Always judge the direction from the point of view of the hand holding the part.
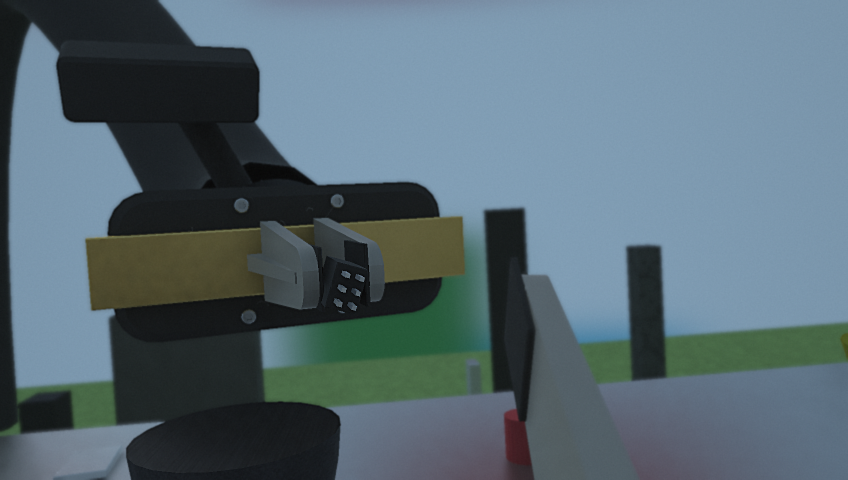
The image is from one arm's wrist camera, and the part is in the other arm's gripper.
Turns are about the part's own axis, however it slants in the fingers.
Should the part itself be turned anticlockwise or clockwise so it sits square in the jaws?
clockwise
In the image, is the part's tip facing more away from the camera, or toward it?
toward
